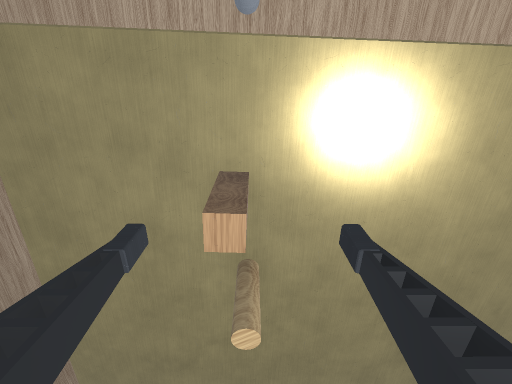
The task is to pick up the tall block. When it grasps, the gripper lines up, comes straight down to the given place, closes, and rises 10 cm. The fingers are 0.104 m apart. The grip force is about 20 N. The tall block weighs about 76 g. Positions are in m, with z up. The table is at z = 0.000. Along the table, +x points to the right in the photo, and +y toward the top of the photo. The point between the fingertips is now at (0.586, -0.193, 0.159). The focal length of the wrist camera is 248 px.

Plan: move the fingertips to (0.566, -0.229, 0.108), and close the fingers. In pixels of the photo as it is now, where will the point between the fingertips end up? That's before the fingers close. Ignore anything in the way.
(221, 238)

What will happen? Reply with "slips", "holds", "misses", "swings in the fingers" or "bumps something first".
misses

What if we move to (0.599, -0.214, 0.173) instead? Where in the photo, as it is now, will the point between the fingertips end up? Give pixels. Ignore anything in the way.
(267, 283)

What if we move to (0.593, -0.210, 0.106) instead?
(255, 216)

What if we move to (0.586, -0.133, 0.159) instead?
(241, 119)

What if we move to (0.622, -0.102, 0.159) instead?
(328, 38)
